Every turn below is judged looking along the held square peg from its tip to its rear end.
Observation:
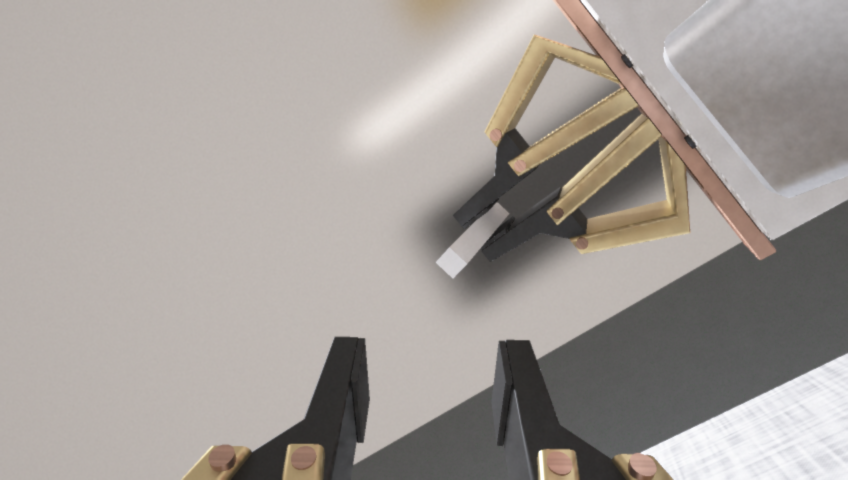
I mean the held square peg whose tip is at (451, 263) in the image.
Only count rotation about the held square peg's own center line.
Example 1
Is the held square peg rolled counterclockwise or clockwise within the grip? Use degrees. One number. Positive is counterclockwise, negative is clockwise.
10
